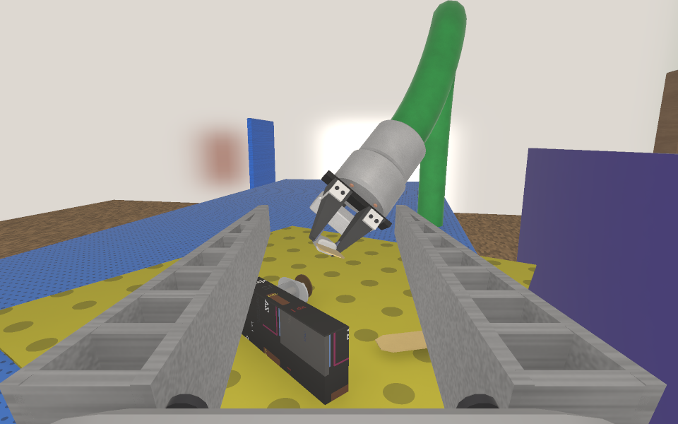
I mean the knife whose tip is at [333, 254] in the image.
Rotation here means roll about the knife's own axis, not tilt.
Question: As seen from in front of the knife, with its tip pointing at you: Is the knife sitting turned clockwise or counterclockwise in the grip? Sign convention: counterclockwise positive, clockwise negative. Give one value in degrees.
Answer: 18
